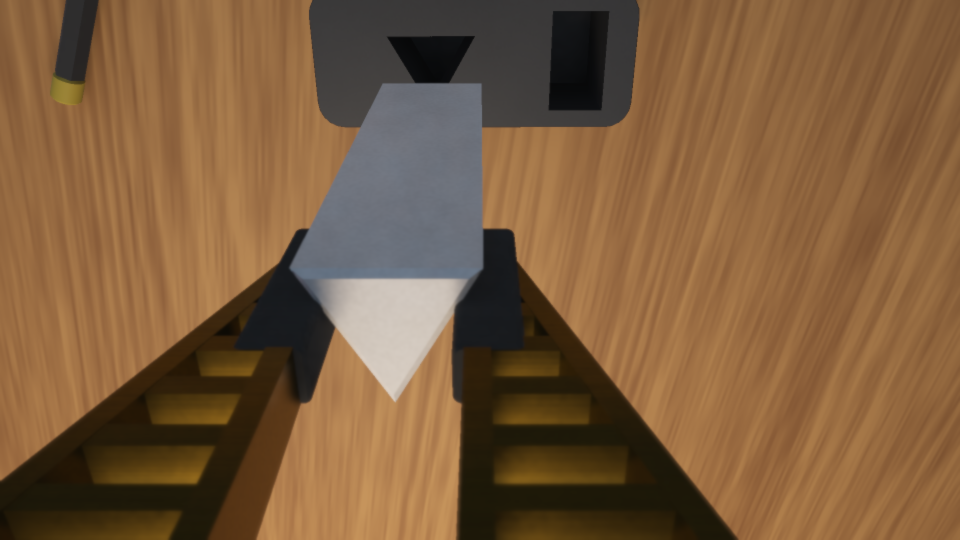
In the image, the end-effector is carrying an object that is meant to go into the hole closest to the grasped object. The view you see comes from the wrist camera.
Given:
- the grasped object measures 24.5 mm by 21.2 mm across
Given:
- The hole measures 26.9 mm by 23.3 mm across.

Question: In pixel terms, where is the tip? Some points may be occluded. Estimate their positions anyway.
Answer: (433, 110)
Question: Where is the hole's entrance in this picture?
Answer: (431, 62)
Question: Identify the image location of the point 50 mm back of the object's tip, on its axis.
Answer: (418, 180)
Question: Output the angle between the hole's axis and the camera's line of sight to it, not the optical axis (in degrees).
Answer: 12 deg
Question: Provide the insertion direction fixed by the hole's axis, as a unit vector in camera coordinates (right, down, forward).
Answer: [0.00, -0.46, 0.89]
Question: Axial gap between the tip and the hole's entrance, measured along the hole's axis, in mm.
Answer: Hard to tell when looking along the axis: probably 26 to 50 mm. A look from the side would settle it.
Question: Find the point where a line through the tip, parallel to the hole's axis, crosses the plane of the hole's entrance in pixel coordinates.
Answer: (441, 71)
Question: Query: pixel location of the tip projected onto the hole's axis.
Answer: (421, 100)
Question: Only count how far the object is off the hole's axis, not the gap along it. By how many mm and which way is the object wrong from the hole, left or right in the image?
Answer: 3 mm right
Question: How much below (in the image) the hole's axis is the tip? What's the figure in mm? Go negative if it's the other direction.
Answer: 3
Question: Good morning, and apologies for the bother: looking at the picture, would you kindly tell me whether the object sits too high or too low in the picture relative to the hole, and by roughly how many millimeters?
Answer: Too low, by 3 mm
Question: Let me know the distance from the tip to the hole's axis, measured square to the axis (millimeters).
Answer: 4 mm
